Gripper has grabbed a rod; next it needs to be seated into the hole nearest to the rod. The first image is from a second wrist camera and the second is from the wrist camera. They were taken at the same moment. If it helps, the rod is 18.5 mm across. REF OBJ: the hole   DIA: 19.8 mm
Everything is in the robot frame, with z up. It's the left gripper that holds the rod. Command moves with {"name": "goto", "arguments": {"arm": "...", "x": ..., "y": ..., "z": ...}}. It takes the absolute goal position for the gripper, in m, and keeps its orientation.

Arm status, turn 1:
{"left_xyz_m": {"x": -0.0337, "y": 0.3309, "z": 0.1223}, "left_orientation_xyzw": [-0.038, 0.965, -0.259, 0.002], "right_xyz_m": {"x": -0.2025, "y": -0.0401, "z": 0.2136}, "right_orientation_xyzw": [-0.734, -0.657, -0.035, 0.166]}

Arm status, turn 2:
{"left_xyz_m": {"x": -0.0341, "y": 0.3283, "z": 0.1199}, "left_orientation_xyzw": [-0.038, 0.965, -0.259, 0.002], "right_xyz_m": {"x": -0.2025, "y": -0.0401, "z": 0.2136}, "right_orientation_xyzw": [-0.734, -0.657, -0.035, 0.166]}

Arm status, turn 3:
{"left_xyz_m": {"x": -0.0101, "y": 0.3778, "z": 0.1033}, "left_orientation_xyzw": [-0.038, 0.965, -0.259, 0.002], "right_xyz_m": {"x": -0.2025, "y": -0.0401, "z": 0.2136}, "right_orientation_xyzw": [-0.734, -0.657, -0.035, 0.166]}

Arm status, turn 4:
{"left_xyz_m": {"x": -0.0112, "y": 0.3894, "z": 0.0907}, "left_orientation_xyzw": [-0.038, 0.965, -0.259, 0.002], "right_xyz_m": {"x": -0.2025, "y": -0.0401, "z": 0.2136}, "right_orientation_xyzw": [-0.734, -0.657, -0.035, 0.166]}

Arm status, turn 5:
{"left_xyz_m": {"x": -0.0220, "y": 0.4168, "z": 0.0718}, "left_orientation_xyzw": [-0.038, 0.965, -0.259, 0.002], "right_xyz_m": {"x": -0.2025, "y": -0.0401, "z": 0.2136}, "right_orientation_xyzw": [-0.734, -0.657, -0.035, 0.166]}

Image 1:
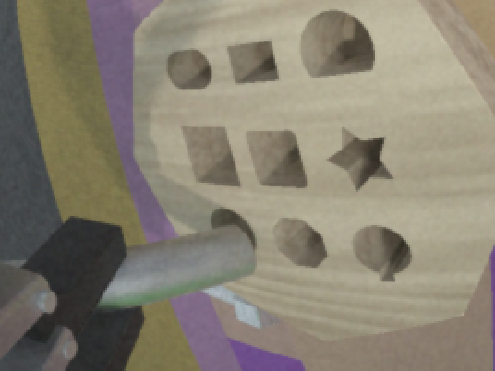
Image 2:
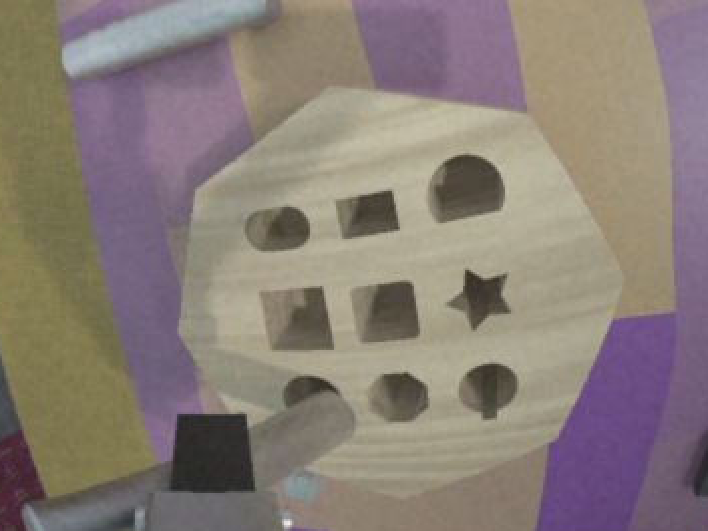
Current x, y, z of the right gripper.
{"x": -0.2025, "y": -0.0401, "z": 0.2136}
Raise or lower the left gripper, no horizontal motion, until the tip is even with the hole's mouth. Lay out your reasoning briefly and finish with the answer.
Now at {"x": -0.0220, "y": 0.4168, "z": 0.0718}
Move by {"x": 0.0000, "y": 0.0000, "z": -0.0053}
x: -0.0220 + 0.0000 = -0.0220
y: 0.4168 + 0.0000 = 0.4168
z: 0.0718 - 0.0053 = 0.0665
Answer: {"name": "goto", "arguments": {"arm": "left", "x": -0.0220, "y": 0.4168, "z": 0.0665}}
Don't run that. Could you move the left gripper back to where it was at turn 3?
{"name": "goto", "arguments": {"arm": "left", "x": -0.0101, "y": 0.3778, "z": 0.1033}}
